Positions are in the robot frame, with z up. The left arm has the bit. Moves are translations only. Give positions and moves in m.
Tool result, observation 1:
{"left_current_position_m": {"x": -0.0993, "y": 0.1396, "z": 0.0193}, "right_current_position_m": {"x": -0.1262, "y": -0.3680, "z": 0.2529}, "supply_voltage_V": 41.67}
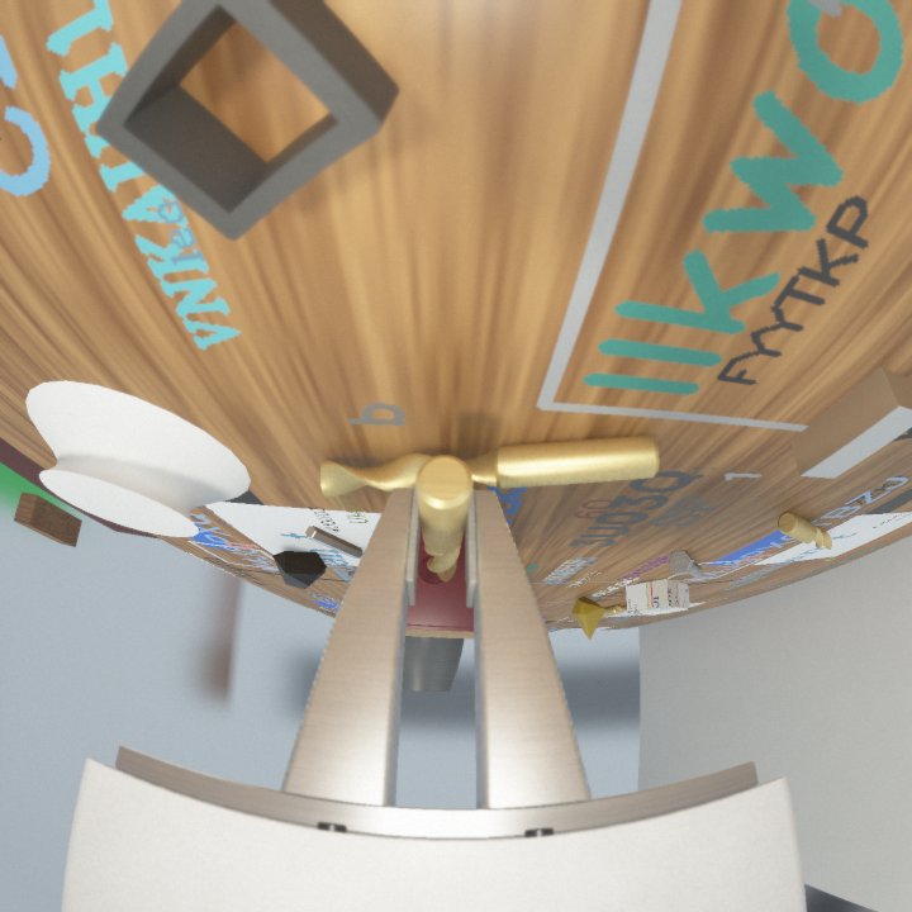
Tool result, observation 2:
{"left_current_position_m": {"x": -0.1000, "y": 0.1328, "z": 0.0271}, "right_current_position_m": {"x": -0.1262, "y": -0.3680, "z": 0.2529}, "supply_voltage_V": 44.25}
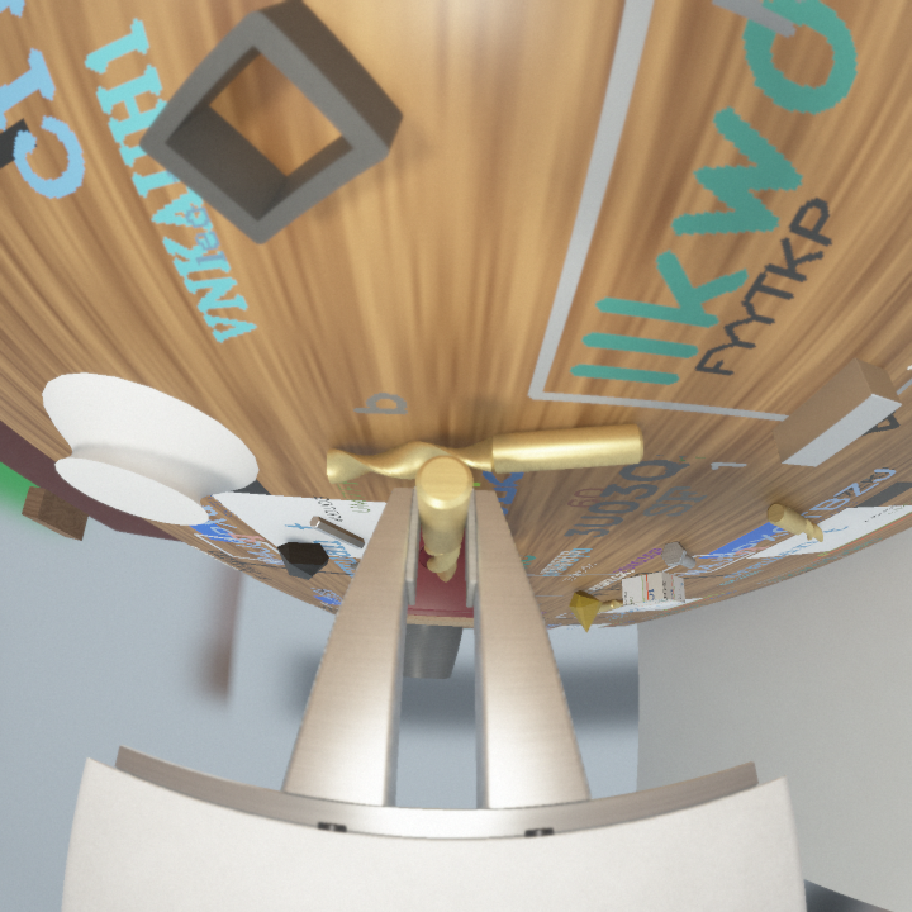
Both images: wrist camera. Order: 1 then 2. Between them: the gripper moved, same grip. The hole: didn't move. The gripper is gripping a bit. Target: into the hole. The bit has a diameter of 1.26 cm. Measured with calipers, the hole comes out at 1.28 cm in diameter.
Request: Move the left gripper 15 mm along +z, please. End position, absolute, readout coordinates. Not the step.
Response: {"x": -0.1000, "y": 0.1328, "z": 0.0421}
